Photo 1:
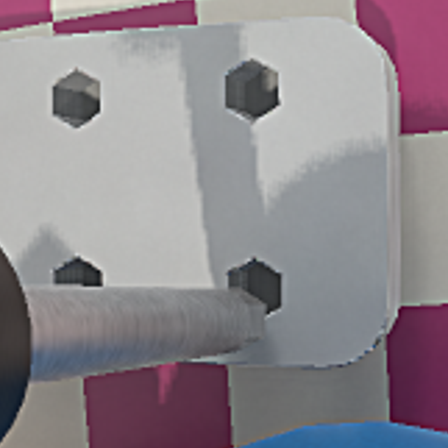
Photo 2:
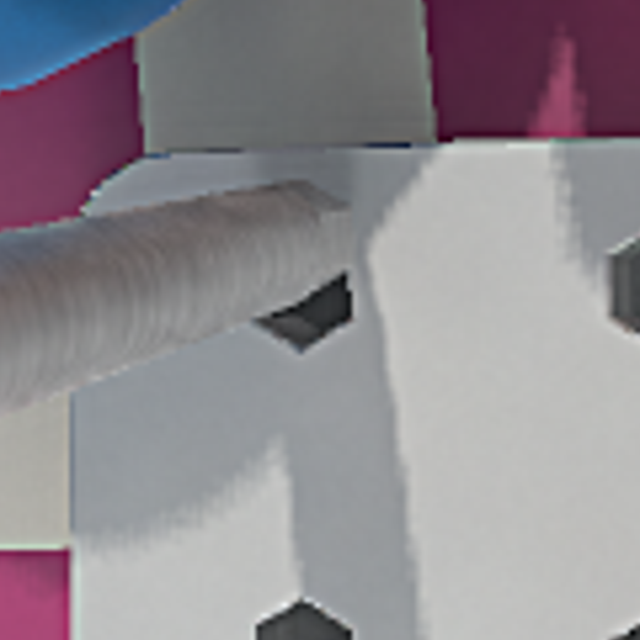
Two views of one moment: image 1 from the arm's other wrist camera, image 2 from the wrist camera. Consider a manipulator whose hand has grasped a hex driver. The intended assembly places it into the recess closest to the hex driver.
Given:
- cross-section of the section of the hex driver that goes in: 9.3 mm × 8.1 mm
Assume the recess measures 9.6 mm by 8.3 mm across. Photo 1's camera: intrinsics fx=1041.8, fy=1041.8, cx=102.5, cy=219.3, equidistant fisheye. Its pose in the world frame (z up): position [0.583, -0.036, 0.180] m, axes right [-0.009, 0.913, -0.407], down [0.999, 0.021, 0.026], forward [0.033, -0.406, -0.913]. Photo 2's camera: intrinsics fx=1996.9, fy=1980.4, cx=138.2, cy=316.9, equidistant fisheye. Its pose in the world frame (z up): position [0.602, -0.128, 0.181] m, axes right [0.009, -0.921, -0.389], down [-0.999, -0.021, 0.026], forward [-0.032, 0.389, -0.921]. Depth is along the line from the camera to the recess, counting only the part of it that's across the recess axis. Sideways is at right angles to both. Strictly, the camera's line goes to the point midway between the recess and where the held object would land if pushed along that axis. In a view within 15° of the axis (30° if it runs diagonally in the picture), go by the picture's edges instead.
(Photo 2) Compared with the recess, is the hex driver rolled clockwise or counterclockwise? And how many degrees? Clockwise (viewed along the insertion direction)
0°
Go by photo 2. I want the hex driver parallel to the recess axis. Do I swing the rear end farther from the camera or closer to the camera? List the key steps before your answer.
If it were straight, the hex driver would be seen about 18° from end-on
It's seen about 17° from end-on
Its rear end leans 18 - 17 = 1° closer to the camera, so its tip points farther from the camera
Final answer: Farther
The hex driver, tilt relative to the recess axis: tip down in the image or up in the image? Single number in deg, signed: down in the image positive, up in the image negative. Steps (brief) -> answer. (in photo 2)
Tip at (305, 237)
50 mm back along its center line: (49, 308)
If it were straight, that would be at (22, 226)
The difference has a component of 81.7 px down in the image
At about 18.05 px/mm, that's 81.7 / 18.05 = 4.5 mm
Its rear end leans asin(4.5 / 50) = 5° that way, so its tip points up in the image
Final answer: -5
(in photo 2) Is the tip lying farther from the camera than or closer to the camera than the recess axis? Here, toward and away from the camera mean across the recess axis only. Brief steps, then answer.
Photo 2: tip at (305, 237), recess at (299, 288)
Photo 1: tip at (241, 319), recess at (253, 290)
Let g be the gap along the axis, d the offset away from photo 2's camera, and s the offset downward in photo 2
s ≈ -4.1 mm
In photo 2 it looks -0.7 mm out along the axis: 0.31 g + 0.95 d + 0.04 s = -0.7
In photo 1 it looks 3.1 mm out along the axis: 0.29 g - 0.9 d - 0.32 s = 3.1
Solving: g = 2.2 mm, d = -1.3 mm
Final answer: Closer
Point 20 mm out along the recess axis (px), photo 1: (212, 304)
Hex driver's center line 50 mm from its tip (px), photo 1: (91, 330)
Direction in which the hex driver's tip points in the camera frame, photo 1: [0.43, 0.06, 0.90]
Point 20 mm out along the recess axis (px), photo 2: (209, 292)
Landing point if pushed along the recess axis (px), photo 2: (314, 237)
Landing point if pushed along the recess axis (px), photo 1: (245, 317)
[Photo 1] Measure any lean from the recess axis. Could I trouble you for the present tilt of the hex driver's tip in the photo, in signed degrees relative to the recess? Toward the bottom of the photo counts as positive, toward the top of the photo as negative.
+5°
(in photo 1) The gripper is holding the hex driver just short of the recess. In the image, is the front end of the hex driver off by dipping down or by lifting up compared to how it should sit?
down
